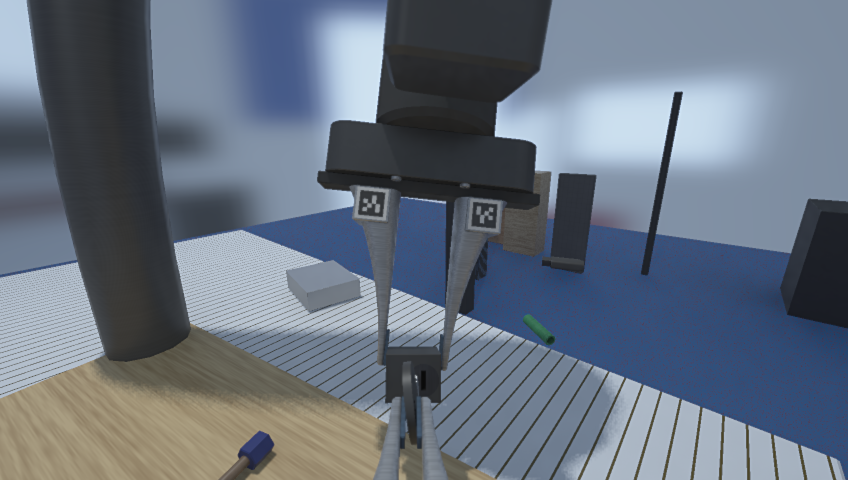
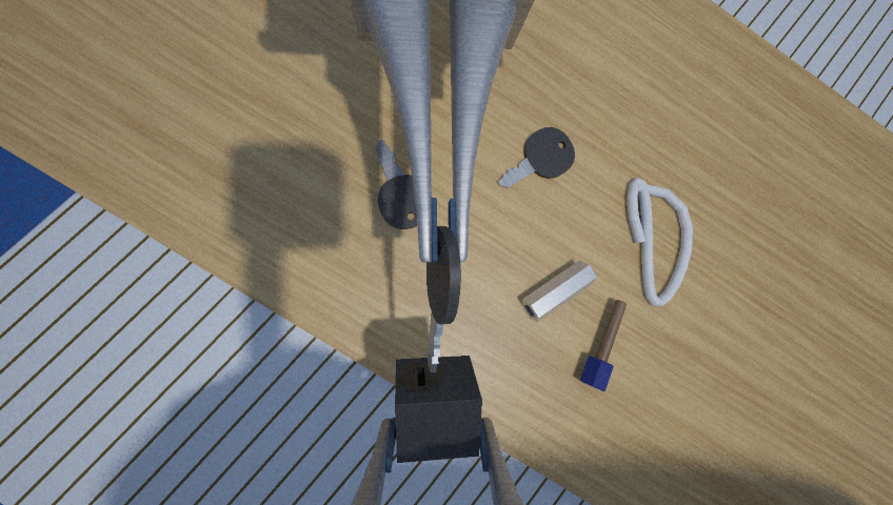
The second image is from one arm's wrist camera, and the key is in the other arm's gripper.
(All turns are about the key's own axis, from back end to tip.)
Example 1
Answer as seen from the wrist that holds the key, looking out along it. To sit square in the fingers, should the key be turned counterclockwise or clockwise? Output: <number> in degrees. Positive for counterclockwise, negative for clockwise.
-8
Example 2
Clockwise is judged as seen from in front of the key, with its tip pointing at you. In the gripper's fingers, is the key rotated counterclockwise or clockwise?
Clockwise
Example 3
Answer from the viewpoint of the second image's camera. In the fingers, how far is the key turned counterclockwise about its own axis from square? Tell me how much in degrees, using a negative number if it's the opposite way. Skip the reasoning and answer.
8
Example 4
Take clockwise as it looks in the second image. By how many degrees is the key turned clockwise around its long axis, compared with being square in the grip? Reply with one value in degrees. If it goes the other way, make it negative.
-8
